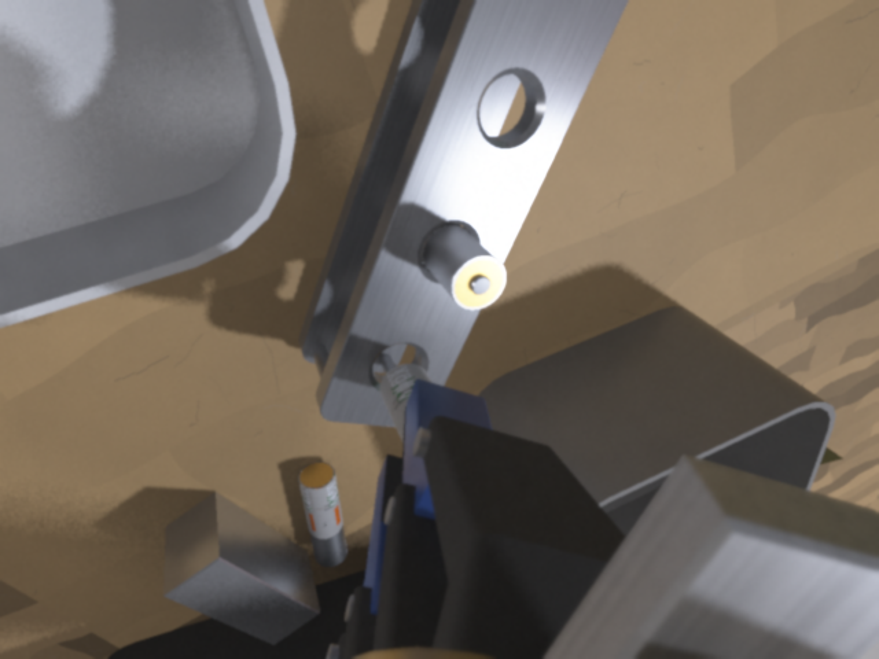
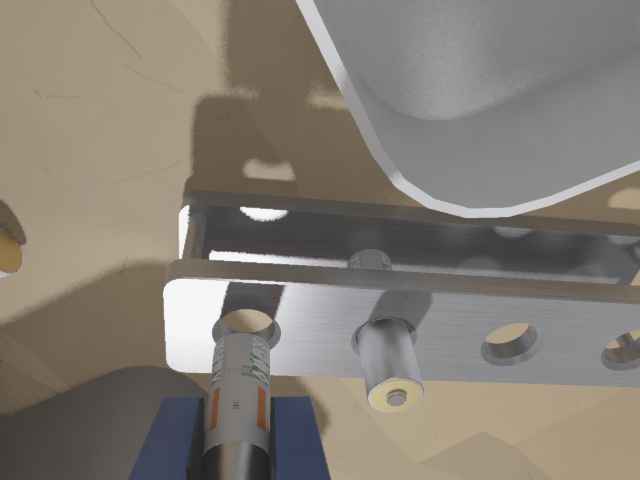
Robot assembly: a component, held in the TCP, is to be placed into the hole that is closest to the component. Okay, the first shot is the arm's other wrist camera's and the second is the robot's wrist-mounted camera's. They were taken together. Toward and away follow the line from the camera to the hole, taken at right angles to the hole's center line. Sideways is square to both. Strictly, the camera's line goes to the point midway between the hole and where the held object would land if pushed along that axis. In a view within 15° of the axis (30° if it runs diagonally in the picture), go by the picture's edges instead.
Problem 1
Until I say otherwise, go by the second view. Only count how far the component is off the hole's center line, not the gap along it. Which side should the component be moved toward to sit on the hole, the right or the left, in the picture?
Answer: right
